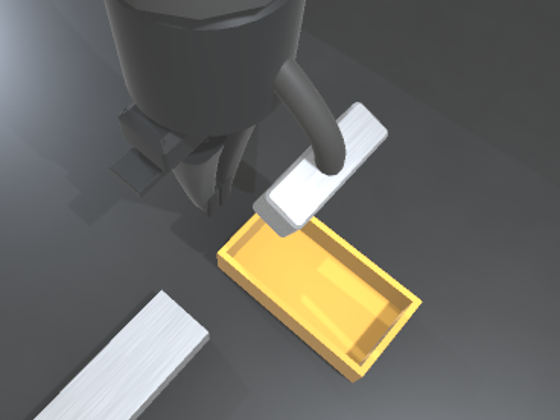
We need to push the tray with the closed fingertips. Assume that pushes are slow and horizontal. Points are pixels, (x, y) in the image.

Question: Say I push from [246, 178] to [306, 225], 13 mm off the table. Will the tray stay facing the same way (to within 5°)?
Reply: No.
